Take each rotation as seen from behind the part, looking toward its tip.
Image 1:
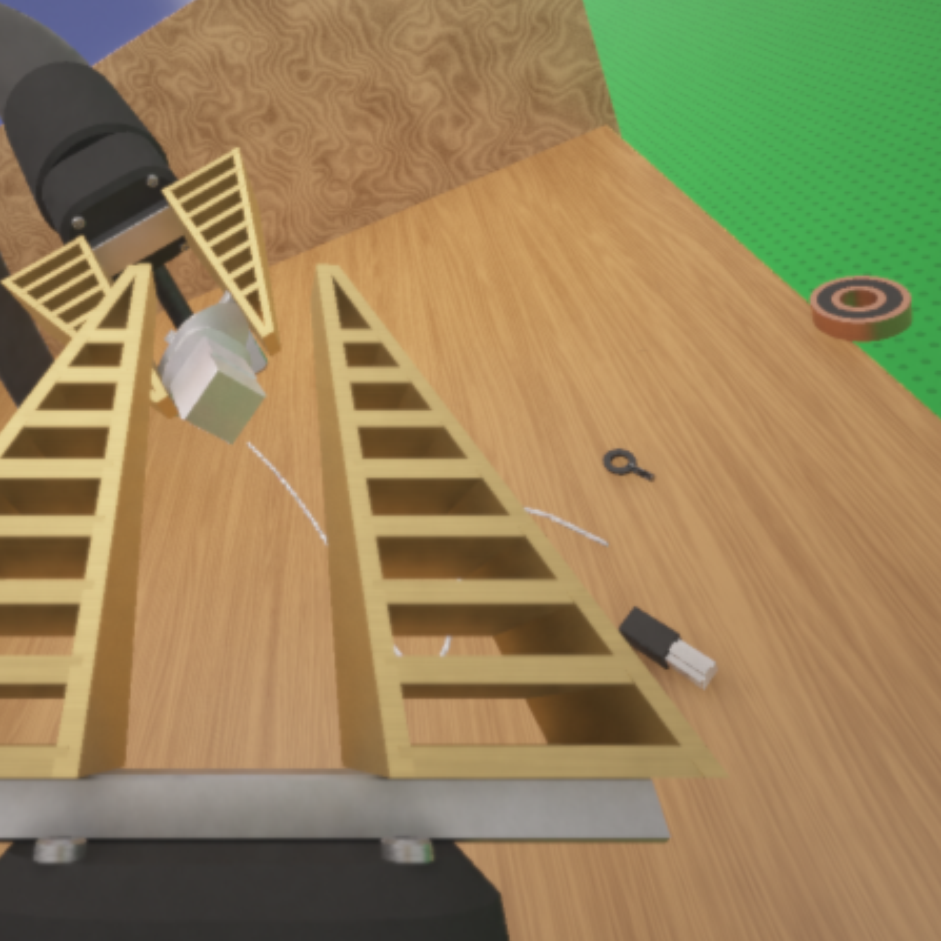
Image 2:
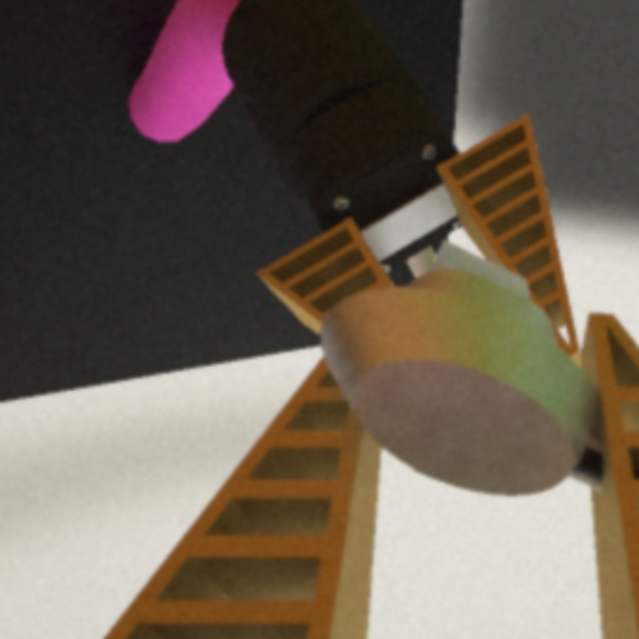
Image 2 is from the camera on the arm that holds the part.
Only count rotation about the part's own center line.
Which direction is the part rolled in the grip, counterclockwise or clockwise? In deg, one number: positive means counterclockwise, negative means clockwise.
-27
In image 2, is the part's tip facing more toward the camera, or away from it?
away
